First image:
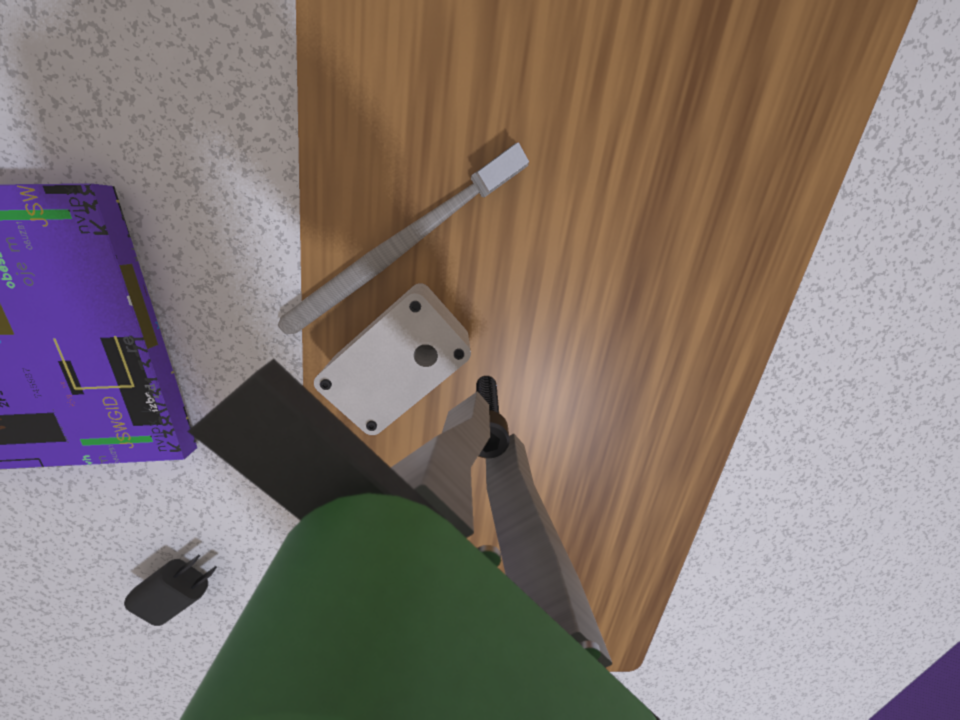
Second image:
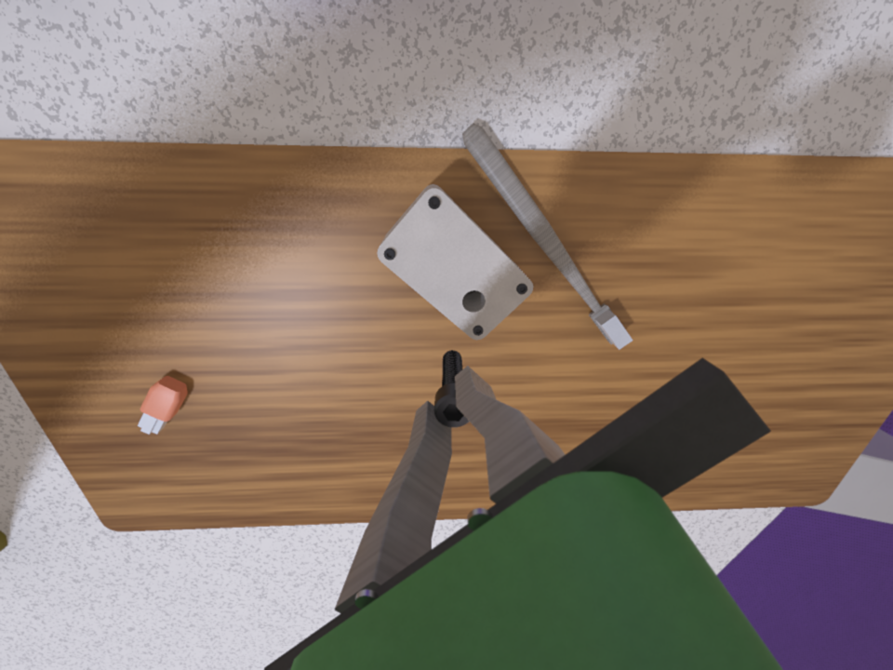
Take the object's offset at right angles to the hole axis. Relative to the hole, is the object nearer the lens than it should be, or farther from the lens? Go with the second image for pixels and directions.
Farther
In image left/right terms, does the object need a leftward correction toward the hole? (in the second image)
No
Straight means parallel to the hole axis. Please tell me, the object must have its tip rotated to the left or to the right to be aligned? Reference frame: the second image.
To the left.
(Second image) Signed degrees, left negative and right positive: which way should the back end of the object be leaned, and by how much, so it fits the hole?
+2.1°
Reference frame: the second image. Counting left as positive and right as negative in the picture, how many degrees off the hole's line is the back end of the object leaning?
2.1°
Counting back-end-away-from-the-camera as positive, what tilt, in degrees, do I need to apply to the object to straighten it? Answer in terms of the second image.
4.3 degrees
